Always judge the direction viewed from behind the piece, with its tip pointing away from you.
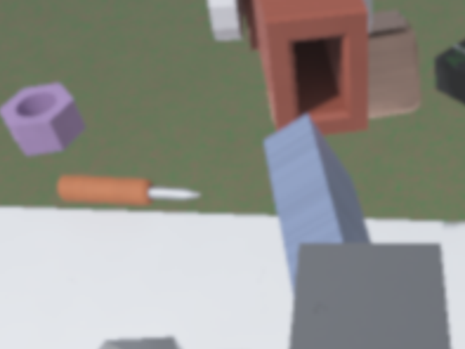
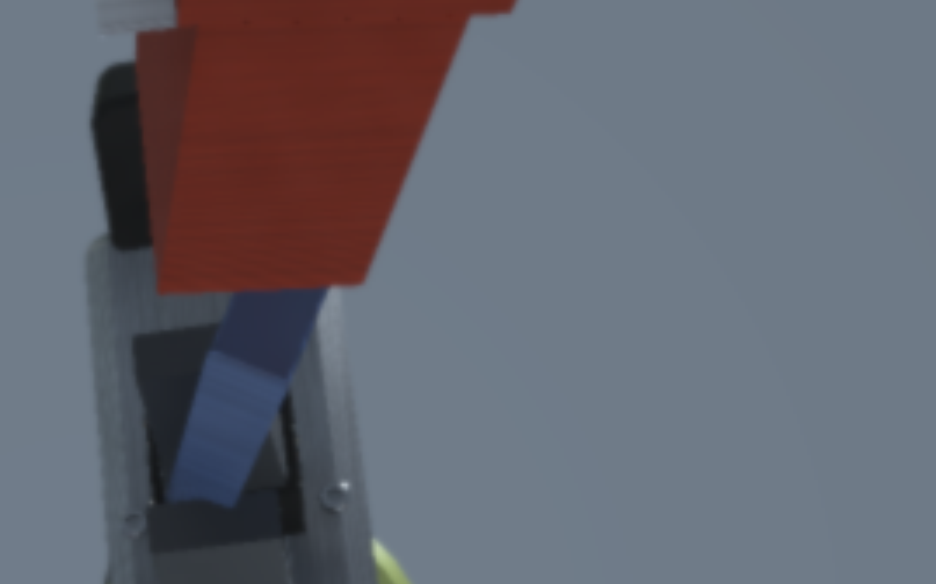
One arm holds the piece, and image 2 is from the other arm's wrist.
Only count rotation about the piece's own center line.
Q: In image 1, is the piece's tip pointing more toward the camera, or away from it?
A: away
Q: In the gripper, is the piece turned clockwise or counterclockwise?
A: counterclockwise
